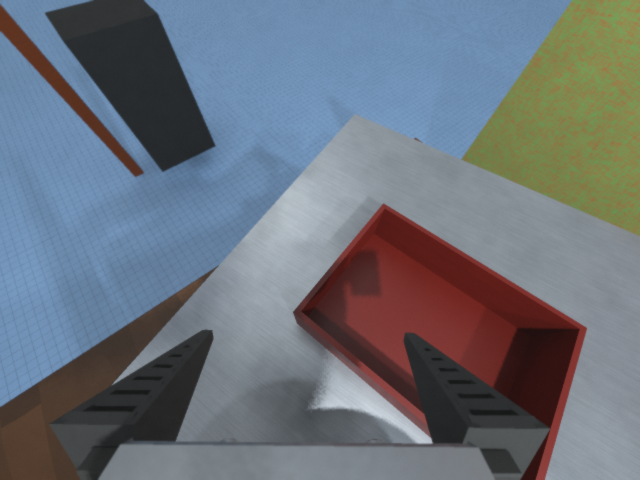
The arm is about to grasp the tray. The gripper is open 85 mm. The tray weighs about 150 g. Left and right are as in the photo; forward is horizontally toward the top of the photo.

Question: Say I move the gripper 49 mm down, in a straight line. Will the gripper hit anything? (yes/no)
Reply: no

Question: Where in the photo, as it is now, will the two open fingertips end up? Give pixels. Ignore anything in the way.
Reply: (241, 344) and (379, 346)

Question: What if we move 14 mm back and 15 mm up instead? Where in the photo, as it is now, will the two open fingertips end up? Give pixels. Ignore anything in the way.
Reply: (191, 370) and (422, 373)

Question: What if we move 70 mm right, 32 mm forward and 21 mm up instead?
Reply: (374, 249) and (568, 253)
